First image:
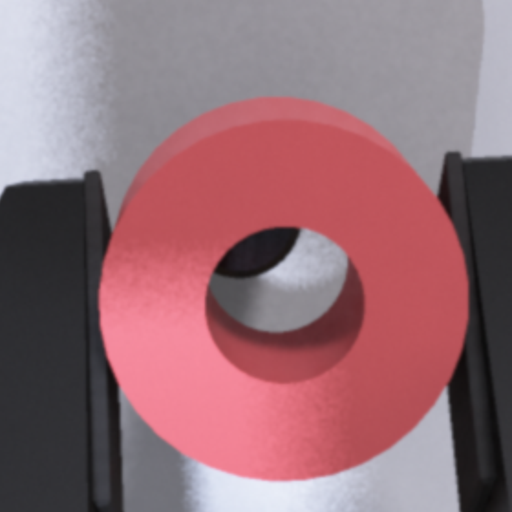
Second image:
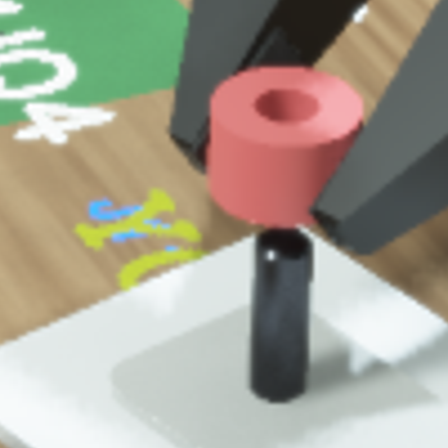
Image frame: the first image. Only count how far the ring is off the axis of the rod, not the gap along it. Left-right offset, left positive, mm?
-2 mm

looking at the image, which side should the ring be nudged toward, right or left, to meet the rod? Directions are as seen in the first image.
left

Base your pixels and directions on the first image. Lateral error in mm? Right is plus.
2 mm

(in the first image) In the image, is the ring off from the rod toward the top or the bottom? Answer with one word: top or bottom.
bottom

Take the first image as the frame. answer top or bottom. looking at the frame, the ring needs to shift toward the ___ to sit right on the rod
top
